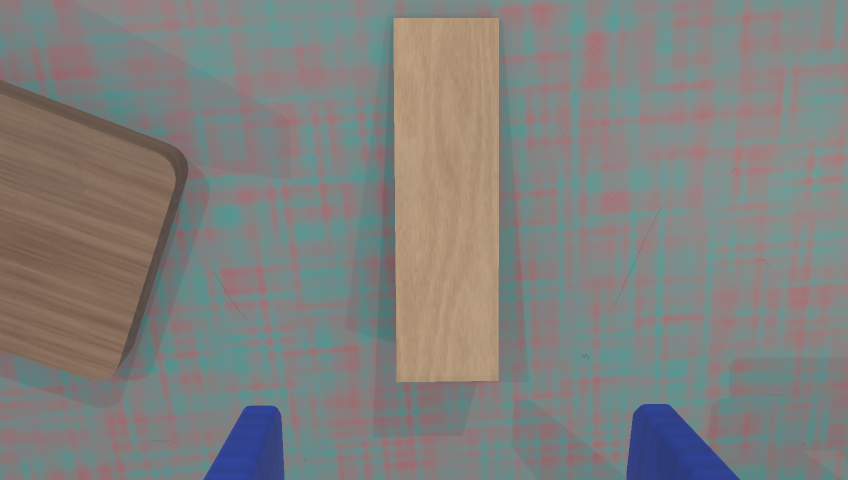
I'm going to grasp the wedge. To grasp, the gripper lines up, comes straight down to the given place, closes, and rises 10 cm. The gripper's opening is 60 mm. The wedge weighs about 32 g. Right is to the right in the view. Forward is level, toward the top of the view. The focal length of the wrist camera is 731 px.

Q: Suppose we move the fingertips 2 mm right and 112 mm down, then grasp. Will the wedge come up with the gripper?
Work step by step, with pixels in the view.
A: Open fingertips: [344, 245] and [532, 245]
Their height above the table: 10 mm
Way in: clear.
The fingers overlap it by 11 mm from their tips.
Width at the pads: 31 mm
Once gripped, the pads press on it head-on.
Weight: about 32 g
Center of mass: [445, 242], 1 mm horizontally from the middle of where it's gripped
The pads can hold that.
Answer: Yes.

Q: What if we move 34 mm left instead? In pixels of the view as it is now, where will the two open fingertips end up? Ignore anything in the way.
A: [81, 450] and [433, 448]

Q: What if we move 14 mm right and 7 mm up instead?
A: [361, 471] and [725, 469]

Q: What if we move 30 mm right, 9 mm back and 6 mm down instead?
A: [453, 468] and [772, 466]

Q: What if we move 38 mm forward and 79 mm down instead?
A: [321, 144] and [551, 145]

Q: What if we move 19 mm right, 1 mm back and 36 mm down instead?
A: [395, 357] and [665, 356]

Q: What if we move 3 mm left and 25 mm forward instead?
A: [255, 315] and [623, 315]

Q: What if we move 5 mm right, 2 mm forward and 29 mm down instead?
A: [328, 358] and [613, 357]
